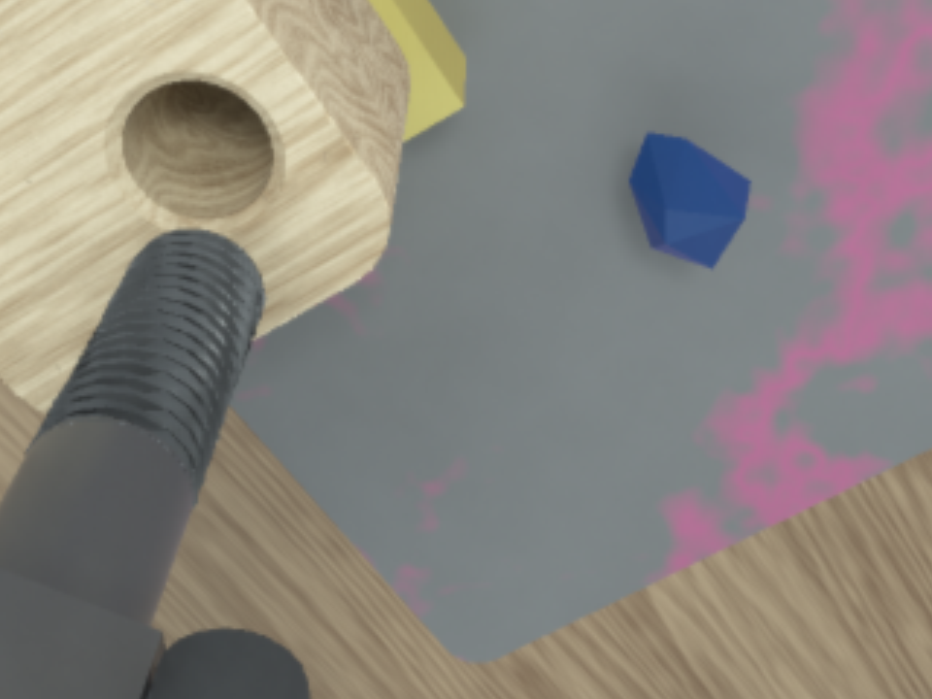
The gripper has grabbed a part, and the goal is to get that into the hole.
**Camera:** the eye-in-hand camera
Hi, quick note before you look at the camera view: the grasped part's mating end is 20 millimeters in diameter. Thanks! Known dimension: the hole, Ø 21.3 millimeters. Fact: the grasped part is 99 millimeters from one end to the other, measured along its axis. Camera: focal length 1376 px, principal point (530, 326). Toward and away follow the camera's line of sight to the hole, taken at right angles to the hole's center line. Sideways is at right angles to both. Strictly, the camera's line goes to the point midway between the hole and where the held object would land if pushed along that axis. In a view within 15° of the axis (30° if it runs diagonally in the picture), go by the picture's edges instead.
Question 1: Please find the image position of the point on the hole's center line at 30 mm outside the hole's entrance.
(149, 254)
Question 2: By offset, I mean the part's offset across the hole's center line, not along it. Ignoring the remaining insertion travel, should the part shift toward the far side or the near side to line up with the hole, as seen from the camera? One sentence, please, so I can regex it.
It should shift toward the near side.
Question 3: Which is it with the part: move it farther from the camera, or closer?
Move it closer to the camera, 17 mm.
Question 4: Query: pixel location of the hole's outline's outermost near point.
(222, 92)
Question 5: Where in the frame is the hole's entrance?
(195, 157)
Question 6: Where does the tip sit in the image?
(198, 286)
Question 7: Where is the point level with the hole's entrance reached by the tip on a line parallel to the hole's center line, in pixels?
(204, 272)
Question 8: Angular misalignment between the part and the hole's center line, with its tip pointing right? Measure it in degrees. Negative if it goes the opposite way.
1
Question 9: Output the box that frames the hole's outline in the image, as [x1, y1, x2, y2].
[118, 85, 271, 225]
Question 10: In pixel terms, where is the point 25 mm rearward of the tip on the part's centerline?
(157, 378)
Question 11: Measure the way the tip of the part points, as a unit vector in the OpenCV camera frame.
[0.00, -0.50, 0.87]
